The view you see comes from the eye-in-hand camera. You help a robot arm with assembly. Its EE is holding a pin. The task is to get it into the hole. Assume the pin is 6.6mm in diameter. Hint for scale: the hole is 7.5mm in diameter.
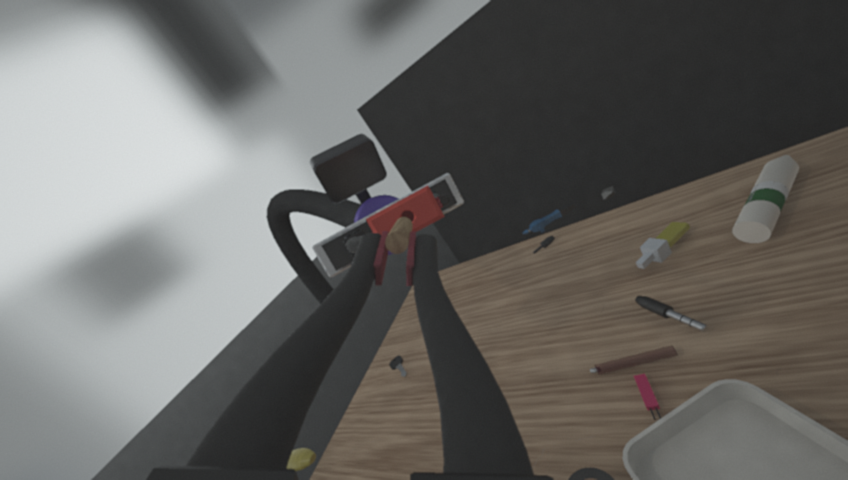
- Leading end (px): [403, 225]
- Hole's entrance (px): [407, 217]
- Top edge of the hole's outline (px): [407, 210]
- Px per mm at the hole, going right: 1.8
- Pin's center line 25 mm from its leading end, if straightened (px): [401, 232]
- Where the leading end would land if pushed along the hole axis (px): [407, 217]

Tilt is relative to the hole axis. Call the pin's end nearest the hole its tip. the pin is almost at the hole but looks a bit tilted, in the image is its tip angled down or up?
its tip is angled up.

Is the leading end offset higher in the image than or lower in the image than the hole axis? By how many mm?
0 mm

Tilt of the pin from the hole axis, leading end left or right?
Right

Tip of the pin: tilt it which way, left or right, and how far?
2° to the left
